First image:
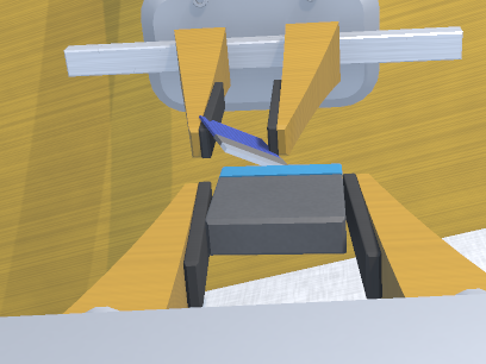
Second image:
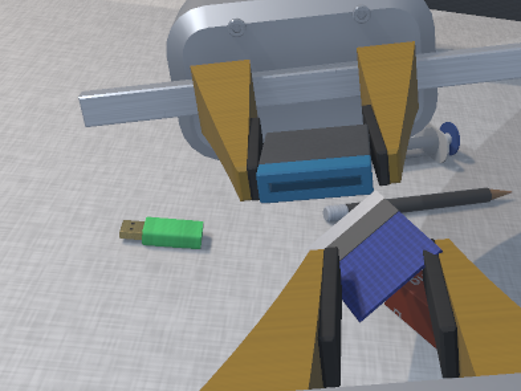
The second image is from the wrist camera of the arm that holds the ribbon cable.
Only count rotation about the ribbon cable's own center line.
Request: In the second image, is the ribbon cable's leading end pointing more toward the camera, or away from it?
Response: away

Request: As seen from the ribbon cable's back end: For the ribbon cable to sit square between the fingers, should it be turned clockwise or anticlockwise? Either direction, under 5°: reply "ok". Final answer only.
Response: clockwise

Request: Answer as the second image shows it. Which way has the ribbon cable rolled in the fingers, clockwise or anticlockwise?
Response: anticlockwise
